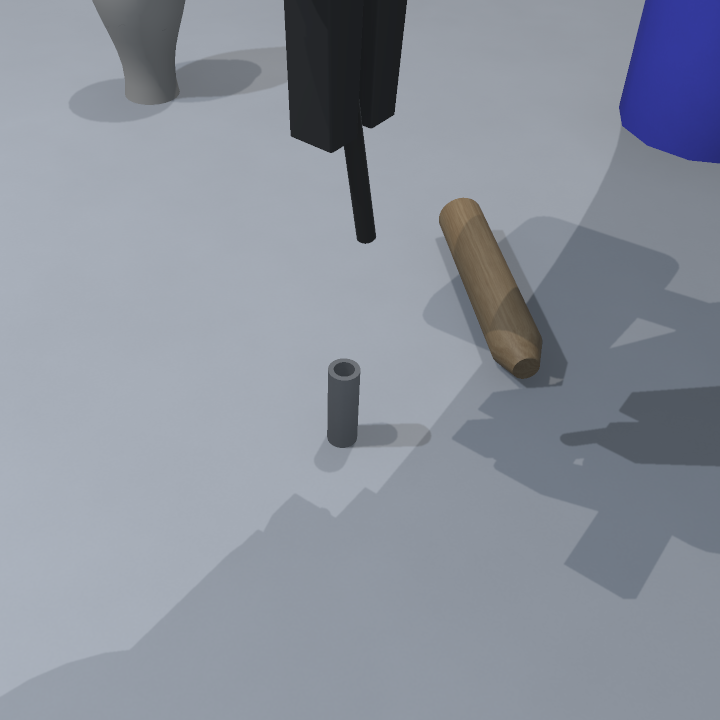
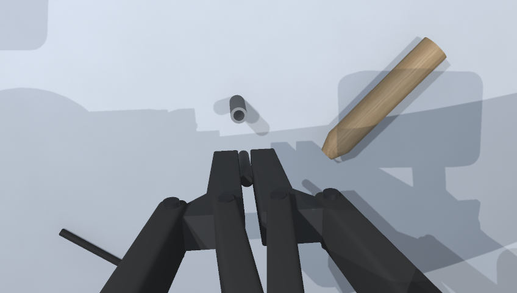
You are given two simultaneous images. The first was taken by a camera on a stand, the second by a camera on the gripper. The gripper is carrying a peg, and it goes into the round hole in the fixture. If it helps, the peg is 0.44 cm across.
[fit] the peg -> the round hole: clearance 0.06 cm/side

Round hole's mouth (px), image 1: [344, 369]
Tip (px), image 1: [366, 239]
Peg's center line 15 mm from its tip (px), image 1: [358, 179]
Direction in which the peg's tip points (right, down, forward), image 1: [0.12, 0.79, 0.60]
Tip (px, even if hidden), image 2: [243, 155]
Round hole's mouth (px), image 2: [238, 115]
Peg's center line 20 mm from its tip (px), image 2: [244, 164]
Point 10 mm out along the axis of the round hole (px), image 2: [239, 121]
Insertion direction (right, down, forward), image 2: [-0.09, -0.34, 0.94]
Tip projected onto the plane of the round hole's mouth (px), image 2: [239, 125]
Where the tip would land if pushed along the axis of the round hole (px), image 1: [360, 377]
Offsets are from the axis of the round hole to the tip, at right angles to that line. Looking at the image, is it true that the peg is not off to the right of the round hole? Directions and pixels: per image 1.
No
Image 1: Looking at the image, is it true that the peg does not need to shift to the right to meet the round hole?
Yes
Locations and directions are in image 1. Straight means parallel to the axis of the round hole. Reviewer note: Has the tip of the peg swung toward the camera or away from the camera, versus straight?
The tip has swung 5° toward the camera.
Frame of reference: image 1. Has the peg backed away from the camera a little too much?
No
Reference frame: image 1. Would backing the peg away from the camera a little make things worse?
No
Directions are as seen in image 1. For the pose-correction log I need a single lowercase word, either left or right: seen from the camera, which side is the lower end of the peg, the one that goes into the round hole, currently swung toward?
right
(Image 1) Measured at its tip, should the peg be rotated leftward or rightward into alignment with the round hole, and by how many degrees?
Leftward, 9°
